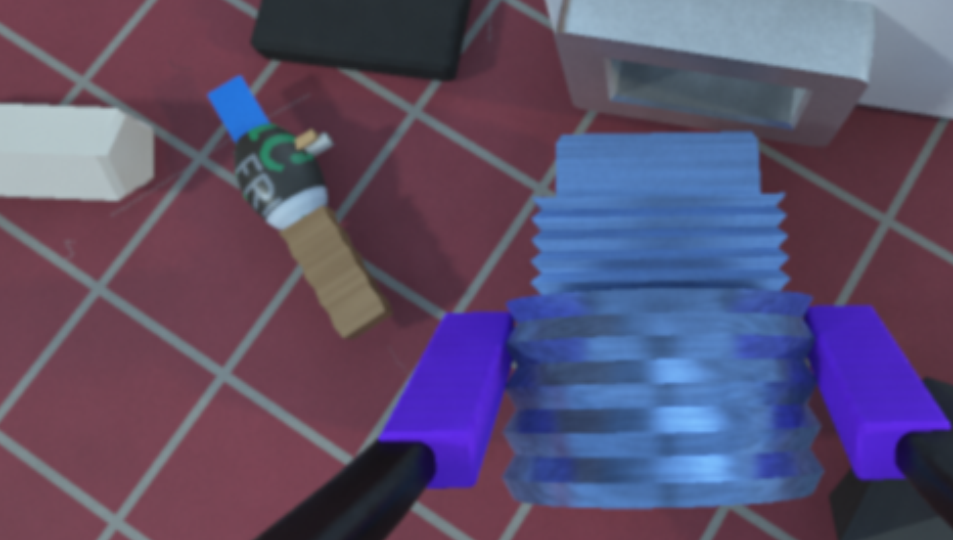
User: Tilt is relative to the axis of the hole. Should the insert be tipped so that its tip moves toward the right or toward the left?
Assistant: Its tip should move toward the right.
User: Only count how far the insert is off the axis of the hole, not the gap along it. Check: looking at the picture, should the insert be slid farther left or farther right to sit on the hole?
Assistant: Farther right
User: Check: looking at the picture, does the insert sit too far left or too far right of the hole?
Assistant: Too far left
